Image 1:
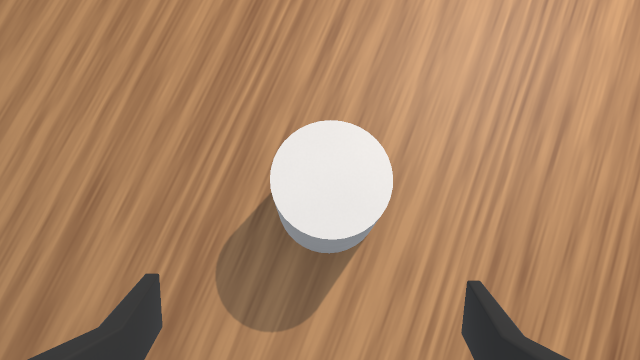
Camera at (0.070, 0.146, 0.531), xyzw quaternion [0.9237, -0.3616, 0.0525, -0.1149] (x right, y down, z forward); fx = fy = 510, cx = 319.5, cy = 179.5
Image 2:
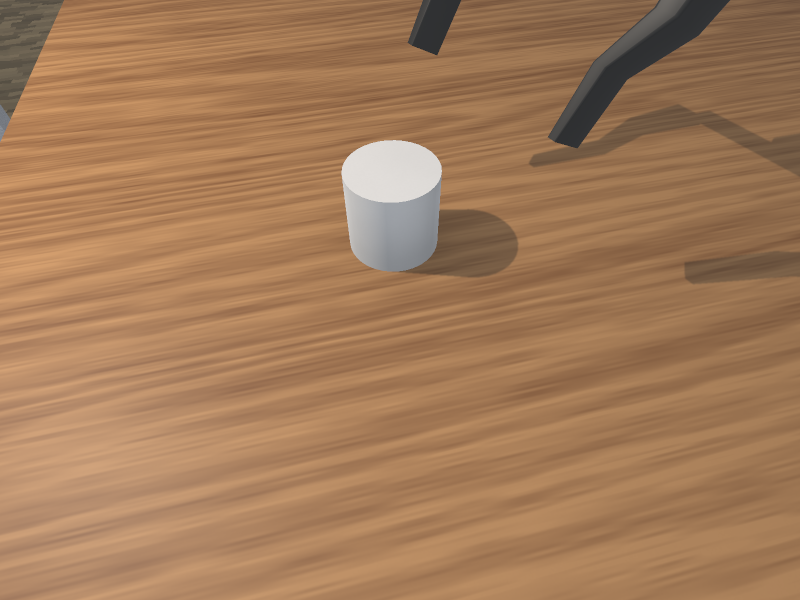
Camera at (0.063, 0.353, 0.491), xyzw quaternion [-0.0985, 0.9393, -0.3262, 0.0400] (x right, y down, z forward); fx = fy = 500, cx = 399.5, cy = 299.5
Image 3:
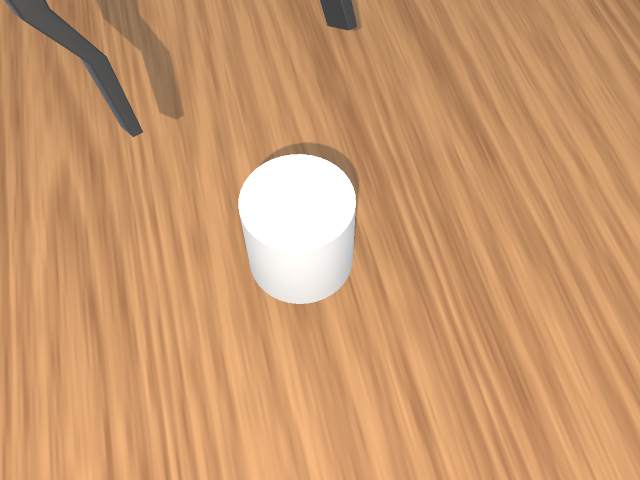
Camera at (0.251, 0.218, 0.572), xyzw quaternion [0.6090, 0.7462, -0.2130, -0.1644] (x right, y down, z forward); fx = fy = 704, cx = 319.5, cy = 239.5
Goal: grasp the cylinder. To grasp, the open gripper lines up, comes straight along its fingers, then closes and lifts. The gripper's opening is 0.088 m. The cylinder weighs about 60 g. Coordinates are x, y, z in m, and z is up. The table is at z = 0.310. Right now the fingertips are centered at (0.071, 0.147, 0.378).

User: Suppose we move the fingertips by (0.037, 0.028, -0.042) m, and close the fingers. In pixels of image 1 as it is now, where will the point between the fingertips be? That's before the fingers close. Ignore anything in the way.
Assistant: (334, 186)

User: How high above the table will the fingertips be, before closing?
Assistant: 0.026 m

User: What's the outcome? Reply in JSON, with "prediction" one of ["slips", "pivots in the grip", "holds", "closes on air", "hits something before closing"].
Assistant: {"prediction": "holds"}
